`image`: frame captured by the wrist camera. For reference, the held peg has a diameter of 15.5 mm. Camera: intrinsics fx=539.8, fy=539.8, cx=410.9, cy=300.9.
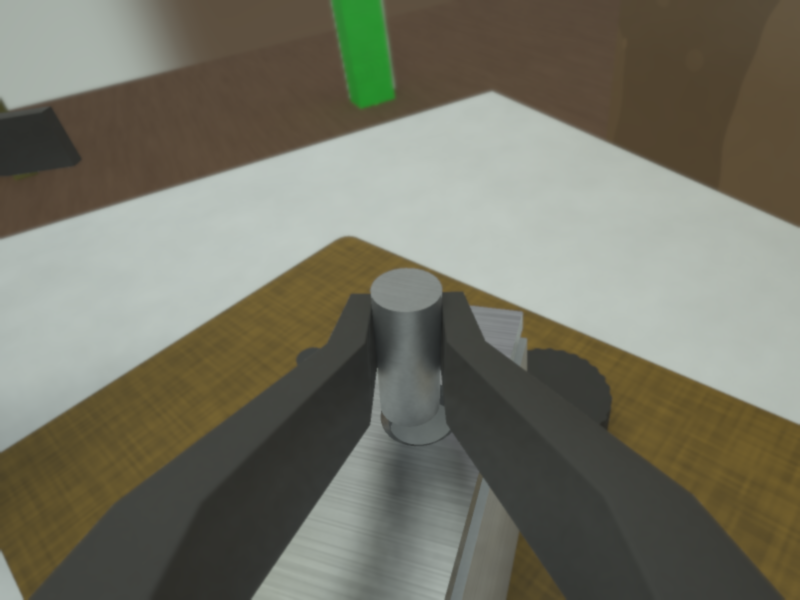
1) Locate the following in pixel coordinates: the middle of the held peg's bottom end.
(409, 402)
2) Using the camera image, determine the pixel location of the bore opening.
(420, 412)
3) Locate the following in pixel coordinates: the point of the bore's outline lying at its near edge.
(425, 439)
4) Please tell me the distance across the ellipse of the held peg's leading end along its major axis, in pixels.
59 px
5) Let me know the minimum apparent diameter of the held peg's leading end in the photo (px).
46 px
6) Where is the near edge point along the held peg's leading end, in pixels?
(414, 426)
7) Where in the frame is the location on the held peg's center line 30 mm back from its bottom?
(407, 315)
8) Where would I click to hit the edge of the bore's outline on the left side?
(387, 418)
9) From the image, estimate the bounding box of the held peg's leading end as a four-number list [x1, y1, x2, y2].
[380, 380, 439, 426]
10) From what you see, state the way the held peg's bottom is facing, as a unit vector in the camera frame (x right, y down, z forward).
[0.02, 0.78, 0.63]
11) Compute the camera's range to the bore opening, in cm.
14.5 cm
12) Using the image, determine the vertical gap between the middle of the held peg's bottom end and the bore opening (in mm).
2.6 mm
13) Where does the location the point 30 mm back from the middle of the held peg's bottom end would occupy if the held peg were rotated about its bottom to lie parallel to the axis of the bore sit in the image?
(393, 316)
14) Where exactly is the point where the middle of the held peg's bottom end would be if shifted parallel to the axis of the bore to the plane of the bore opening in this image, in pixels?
(411, 409)
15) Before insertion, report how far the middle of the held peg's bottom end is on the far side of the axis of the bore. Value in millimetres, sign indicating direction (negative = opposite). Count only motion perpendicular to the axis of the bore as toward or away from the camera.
1.6
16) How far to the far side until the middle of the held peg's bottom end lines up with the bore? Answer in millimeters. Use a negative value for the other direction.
-1.6
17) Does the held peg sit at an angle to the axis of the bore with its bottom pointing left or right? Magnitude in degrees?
left, 6.0°
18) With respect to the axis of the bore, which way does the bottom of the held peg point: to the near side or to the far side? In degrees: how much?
far side, 0.9°
